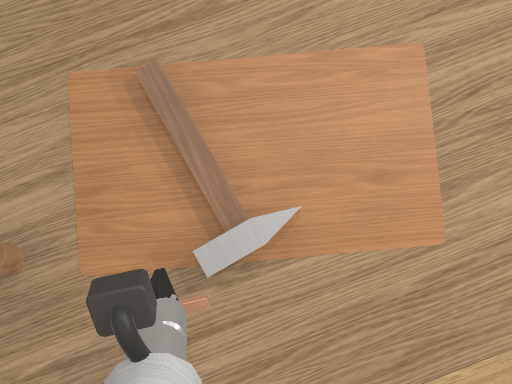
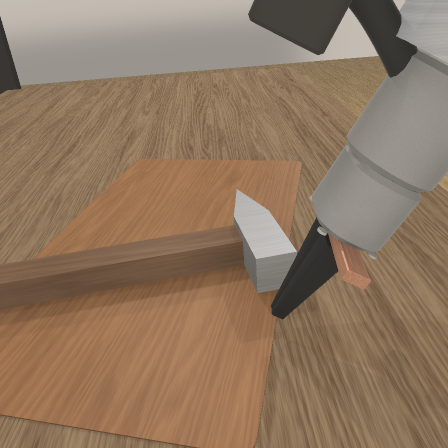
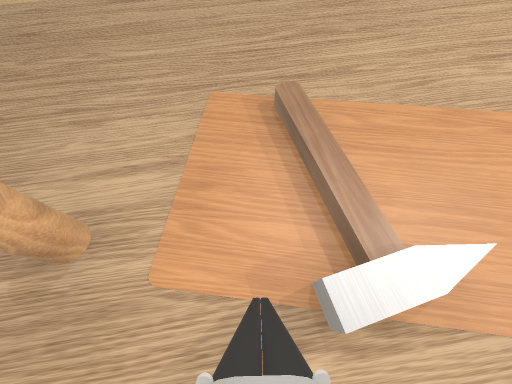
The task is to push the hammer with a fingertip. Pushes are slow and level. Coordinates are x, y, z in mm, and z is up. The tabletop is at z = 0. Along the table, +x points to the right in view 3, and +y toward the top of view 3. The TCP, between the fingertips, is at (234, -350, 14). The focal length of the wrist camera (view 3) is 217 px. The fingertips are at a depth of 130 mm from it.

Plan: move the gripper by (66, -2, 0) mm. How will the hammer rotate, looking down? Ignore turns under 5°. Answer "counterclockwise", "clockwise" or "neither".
counterclockwise

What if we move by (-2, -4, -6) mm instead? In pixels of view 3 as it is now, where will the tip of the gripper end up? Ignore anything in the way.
(257, 311)

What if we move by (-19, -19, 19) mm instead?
(221, 345)

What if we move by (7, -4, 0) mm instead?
(272, 311)
